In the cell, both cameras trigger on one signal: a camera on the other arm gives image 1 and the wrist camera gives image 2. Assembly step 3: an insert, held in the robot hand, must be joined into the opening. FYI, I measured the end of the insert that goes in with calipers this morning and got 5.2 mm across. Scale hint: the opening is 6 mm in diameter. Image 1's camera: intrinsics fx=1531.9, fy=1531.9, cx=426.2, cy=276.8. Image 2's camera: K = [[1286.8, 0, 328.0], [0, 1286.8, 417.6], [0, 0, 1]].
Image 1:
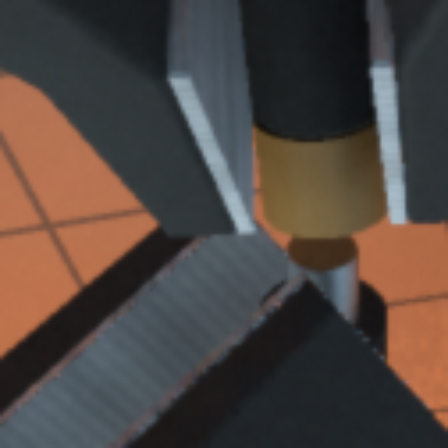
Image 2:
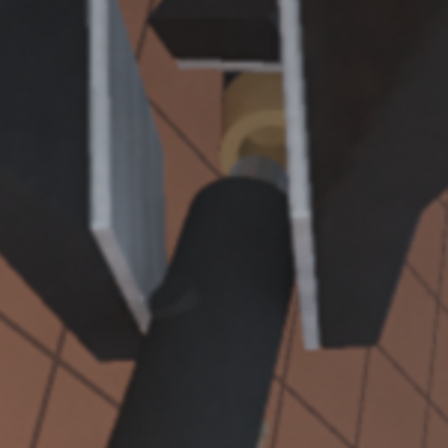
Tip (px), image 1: (322, 248)
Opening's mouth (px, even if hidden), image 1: (327, 206)
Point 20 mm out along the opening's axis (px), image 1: (348, 437)
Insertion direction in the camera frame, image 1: [-0.05, -0.85, -0.53]
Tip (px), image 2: (259, 181)
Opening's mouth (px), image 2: (272, 156)
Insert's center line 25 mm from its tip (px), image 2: (198, 393)
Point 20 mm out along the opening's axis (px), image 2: (275, 310)
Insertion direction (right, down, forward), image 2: [-0.04, -0.71, 0.71]
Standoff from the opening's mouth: 3.9 mm
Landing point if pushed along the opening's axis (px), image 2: (259, 154)
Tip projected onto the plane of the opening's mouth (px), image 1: (317, 200)
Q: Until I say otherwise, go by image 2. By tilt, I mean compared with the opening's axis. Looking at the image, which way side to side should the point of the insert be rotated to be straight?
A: Left
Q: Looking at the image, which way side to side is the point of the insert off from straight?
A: Right
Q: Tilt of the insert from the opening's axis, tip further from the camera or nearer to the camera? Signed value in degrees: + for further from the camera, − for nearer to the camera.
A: -1
